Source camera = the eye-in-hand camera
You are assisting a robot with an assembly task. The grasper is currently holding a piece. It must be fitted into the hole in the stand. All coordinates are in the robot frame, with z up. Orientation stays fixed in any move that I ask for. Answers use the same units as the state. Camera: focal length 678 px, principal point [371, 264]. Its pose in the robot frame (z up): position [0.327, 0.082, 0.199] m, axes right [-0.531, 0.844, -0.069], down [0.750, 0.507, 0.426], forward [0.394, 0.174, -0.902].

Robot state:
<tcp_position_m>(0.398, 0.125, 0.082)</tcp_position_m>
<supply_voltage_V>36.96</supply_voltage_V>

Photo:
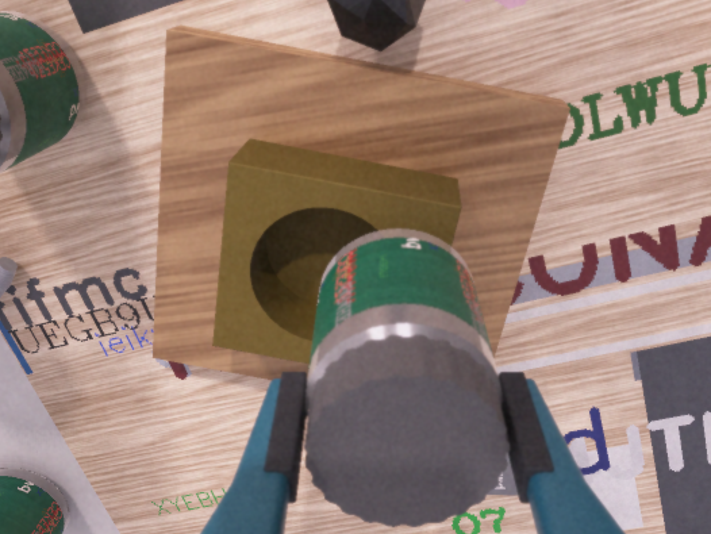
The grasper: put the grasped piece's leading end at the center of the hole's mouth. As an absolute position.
(0.409, 0.109, 0.072)
